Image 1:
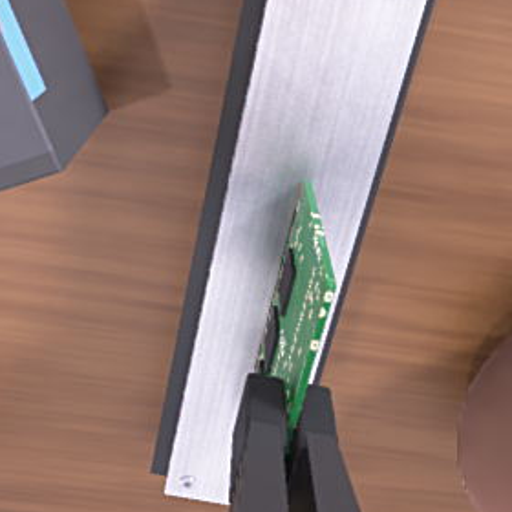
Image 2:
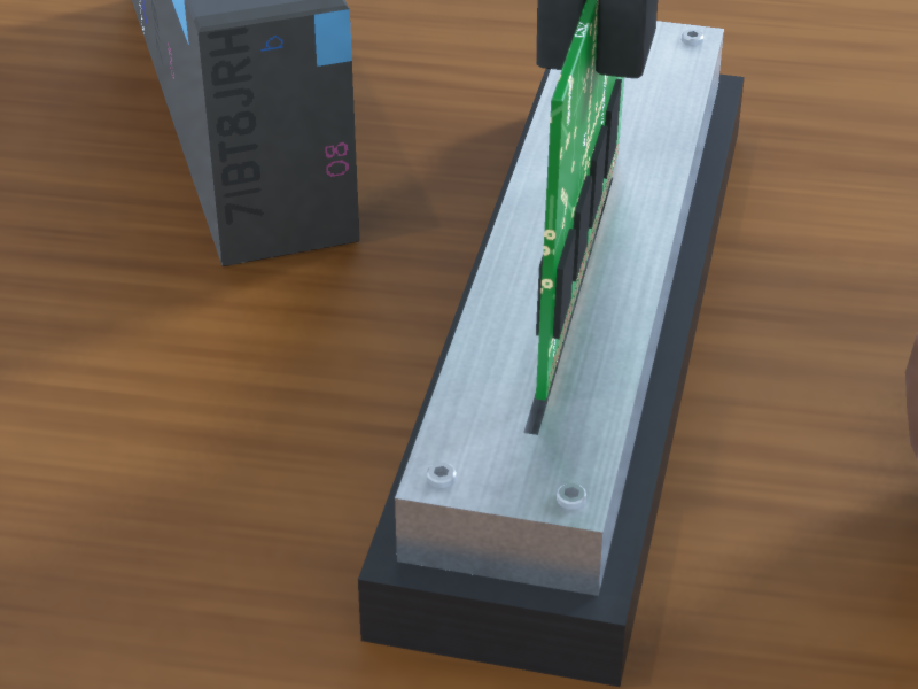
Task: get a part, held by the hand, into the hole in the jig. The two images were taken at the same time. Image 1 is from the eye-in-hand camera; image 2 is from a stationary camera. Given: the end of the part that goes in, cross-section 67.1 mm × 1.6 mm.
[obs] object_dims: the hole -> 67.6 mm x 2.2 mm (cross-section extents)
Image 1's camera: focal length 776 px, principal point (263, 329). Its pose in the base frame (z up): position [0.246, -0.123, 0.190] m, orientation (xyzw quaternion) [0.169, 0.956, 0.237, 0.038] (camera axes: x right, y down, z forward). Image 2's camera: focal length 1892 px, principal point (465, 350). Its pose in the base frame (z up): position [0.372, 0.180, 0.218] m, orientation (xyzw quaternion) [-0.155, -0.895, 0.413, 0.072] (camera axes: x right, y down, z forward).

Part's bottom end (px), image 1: (272, 315)
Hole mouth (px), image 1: (265, 340)
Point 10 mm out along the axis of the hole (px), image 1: (266, 361)
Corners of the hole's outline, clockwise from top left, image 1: (294, 211), (303, 213), (241, 451), (233, 449)
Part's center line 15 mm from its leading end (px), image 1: (274, 346)
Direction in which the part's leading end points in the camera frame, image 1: [-0.02, -0.47, 0.88]
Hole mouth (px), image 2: (572, 294)
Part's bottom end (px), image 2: (580, 267)
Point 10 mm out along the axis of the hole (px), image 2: (574, 245)
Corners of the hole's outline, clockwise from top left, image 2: (600, 178), (612, 179), (538, 431), (524, 429)
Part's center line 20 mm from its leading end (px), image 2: (587, 167)
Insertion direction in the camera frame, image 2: [0.00, 0.76, 0.65]
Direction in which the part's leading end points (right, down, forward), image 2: [-0.01, 0.76, 0.65]
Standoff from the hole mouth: 0.2 mm
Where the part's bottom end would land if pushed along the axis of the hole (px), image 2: (580, 268)
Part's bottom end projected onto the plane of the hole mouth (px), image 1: (272, 314)

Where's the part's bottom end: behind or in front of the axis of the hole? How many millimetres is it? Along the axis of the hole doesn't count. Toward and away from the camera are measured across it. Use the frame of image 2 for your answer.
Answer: Behind, 7.1 mm

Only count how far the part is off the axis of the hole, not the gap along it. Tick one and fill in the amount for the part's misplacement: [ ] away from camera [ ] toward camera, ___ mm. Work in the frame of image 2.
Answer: Away from camera, 7.1 mm

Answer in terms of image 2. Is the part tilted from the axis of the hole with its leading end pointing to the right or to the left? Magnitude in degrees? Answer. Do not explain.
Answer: Left, 1°

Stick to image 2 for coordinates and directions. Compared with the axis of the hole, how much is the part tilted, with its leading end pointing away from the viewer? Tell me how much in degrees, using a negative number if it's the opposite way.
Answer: 0
